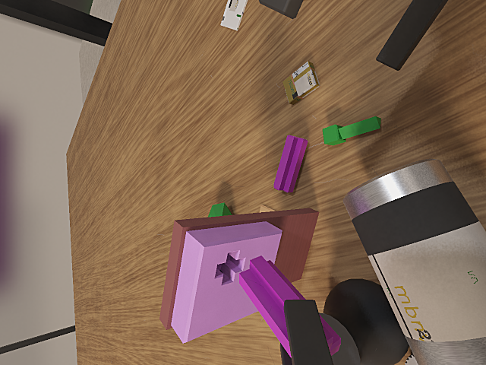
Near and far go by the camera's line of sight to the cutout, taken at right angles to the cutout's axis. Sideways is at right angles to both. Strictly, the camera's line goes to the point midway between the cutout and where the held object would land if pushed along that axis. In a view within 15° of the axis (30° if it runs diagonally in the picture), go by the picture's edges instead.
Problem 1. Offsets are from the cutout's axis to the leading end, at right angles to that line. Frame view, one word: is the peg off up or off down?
up
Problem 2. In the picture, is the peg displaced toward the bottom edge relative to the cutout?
No
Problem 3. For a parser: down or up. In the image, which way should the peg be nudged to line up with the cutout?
down
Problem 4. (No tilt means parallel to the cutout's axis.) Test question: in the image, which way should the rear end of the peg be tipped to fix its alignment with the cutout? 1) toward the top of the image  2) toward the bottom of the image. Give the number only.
1
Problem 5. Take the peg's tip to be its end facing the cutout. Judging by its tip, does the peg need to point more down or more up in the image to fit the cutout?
down
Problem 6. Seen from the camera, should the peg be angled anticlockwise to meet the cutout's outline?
No
